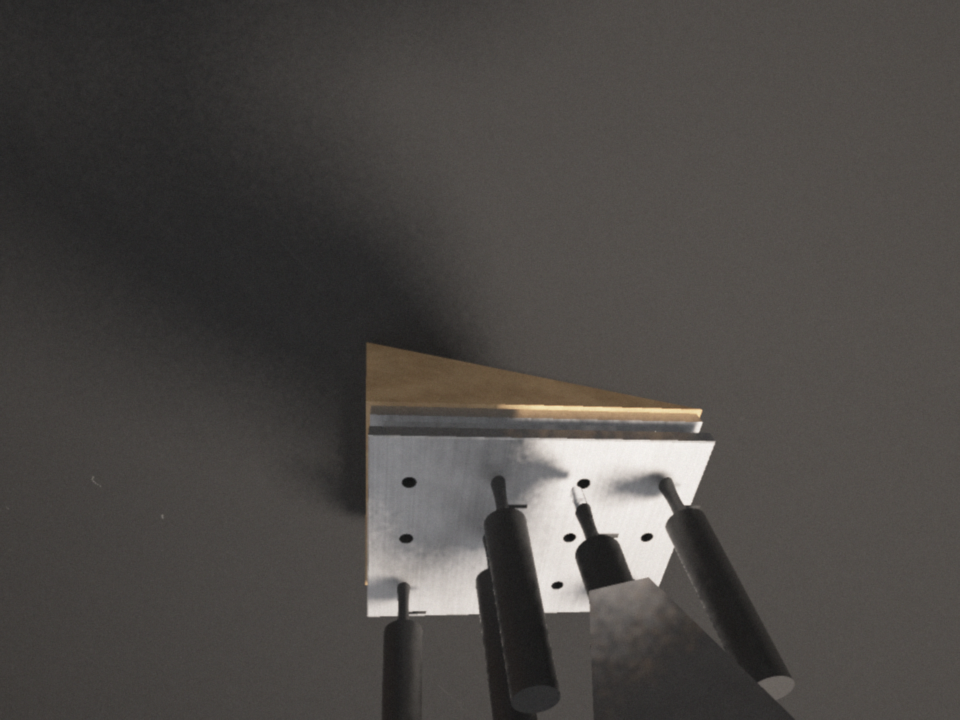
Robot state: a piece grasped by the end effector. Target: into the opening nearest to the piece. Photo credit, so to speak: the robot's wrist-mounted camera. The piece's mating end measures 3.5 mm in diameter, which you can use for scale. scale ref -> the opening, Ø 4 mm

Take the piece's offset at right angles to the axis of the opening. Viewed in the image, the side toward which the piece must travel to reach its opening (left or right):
Right
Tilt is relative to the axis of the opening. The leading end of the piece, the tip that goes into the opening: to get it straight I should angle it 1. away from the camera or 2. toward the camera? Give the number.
2
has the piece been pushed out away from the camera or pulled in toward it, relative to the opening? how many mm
pulled in toward the camera, 4.5 mm
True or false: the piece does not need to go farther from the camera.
False
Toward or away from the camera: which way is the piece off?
Toward the camera
